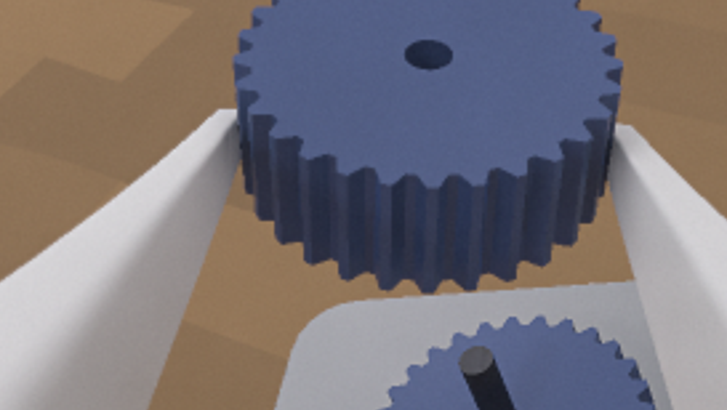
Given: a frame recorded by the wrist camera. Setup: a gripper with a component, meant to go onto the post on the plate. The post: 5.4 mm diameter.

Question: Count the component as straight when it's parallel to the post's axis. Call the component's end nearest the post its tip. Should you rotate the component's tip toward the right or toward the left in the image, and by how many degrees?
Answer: Toward the right, 18°
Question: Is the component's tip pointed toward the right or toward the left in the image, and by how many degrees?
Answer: Toward the left, 18°
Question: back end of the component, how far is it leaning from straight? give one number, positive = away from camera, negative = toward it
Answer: -6°
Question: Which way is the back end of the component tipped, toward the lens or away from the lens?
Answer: Toward the lens
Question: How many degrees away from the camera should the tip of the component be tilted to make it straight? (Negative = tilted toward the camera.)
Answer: -6°
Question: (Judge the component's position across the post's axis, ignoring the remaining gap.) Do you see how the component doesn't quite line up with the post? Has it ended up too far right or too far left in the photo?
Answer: It's ended up too far right.
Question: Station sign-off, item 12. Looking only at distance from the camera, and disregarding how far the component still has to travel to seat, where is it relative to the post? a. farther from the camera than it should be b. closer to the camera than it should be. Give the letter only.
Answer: b
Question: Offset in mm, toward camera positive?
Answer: 2.3 mm
